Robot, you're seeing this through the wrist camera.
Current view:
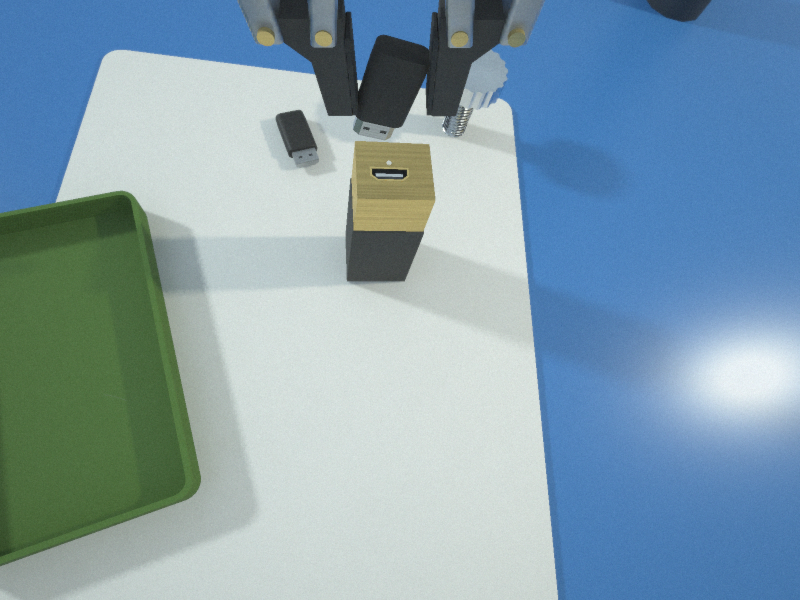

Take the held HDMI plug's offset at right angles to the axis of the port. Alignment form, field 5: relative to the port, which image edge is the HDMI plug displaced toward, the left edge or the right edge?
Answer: Left edge
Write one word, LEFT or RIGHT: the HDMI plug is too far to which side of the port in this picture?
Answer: LEFT
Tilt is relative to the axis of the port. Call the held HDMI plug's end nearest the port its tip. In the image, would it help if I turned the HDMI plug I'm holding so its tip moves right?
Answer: Yes
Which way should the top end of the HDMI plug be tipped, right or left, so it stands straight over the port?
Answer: It should be tipped left.
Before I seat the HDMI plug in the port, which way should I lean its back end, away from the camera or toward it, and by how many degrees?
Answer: Toward the camera, by 2 degrees.
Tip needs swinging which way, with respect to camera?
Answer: Away from the camera.
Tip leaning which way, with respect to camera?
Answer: Toward the camera.
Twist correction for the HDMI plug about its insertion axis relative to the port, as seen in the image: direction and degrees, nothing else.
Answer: counterclockwise 3°
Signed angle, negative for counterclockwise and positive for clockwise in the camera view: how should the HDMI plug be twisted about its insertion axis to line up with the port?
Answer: -3°
